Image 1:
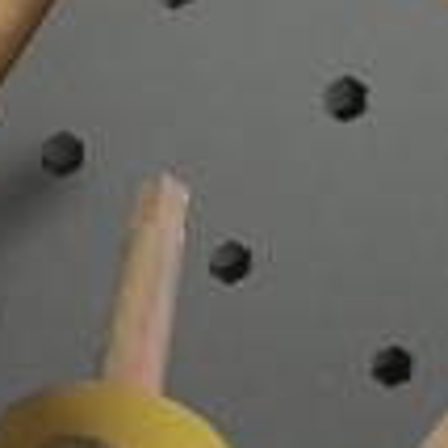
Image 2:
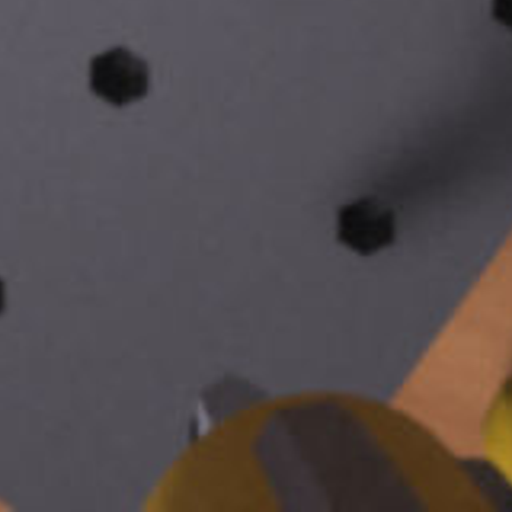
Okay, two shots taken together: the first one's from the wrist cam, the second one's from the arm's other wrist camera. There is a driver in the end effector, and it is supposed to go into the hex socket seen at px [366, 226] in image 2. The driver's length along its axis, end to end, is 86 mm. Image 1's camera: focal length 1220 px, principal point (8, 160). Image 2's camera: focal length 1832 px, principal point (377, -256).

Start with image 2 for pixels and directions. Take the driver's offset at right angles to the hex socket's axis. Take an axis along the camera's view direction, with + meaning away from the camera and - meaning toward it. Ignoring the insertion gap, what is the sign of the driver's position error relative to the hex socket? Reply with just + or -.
+

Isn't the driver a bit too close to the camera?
No

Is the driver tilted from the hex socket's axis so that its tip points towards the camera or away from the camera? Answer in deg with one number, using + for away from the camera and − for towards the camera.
+20

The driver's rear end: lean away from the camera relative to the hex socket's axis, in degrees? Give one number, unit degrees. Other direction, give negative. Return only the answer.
-20

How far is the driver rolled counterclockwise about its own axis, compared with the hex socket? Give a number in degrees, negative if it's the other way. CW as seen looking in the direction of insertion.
+2

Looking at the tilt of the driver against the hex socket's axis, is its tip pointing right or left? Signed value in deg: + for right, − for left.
-9

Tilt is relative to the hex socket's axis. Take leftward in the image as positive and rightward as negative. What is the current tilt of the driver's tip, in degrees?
9°

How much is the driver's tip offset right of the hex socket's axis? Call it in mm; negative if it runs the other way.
-10

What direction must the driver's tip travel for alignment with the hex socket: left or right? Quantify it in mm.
right, 10 mm
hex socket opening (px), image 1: (62, 154)
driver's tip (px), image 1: (163, 196)
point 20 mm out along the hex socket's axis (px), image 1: (68, 190)
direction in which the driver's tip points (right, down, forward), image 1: [0.21, -0.50, 0.84]
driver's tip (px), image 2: (230, 410)
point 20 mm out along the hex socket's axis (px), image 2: (360, 340)
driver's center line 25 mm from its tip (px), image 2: (272, 502)
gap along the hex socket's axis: 28 mm
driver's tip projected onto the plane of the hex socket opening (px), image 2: (259, 239)
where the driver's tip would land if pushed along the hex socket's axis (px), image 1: (138, 144)
